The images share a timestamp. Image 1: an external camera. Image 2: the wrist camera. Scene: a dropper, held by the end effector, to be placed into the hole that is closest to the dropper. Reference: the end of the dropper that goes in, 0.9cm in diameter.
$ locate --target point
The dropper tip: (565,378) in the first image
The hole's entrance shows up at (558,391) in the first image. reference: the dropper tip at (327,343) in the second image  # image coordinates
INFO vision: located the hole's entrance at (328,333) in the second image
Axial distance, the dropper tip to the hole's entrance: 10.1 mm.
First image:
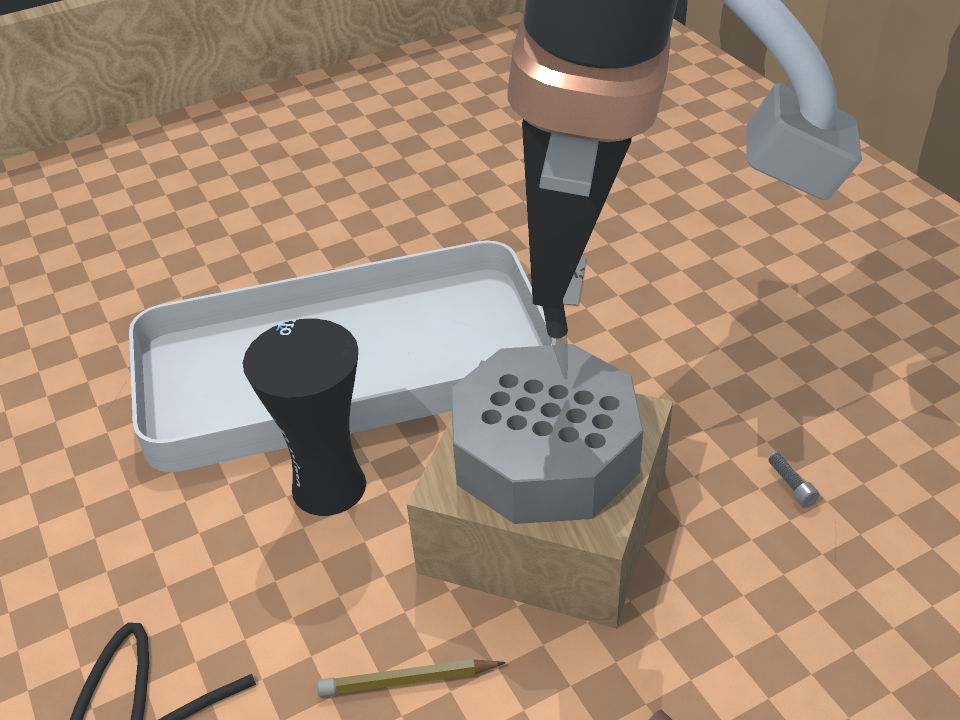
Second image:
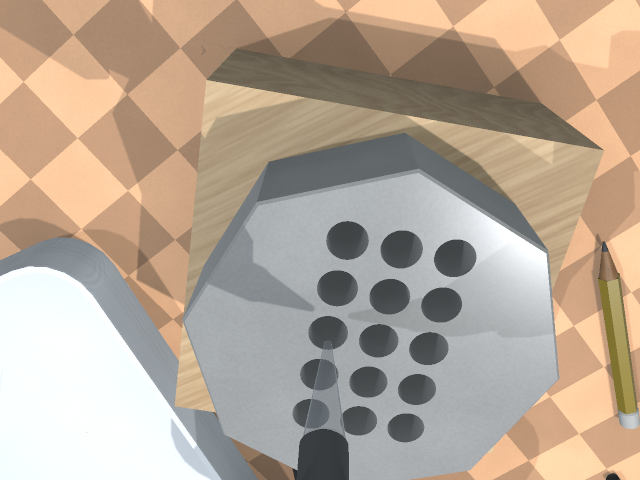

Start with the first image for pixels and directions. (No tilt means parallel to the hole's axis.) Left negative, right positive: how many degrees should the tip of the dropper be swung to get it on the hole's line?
-8°

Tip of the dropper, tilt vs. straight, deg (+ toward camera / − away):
2°

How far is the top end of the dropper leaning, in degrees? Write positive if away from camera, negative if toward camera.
+2°
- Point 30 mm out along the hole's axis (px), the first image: (558,348)
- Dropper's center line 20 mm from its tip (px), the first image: (560,348)
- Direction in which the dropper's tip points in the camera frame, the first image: [0.18, 0.75, 0.64]
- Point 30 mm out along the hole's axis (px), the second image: (327,409)
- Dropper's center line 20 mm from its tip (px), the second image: (325,405)
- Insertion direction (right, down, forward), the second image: [0.02, -0.42, 0.91]
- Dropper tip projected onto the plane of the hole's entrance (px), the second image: (328,320)
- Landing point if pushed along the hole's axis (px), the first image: (565,392)
